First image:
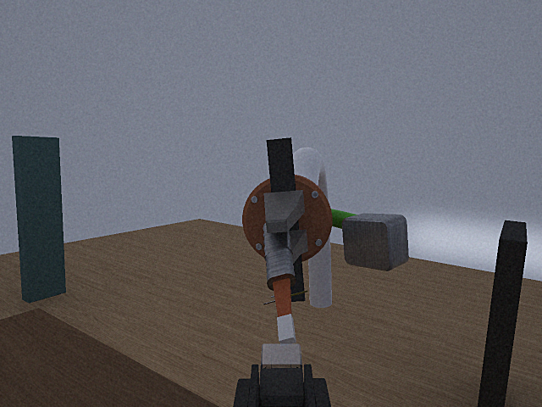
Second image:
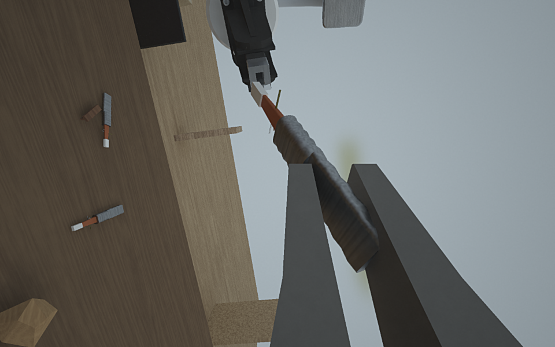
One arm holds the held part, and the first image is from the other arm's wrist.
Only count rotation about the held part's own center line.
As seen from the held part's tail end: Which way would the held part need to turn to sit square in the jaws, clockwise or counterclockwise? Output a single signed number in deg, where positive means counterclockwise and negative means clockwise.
+13
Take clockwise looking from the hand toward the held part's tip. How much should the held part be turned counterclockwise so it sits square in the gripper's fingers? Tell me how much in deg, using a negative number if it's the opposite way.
+13
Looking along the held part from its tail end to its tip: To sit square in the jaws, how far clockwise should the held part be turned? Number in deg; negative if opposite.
-13
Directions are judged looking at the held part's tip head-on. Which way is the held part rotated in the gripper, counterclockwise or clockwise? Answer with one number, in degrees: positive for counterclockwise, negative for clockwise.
+13
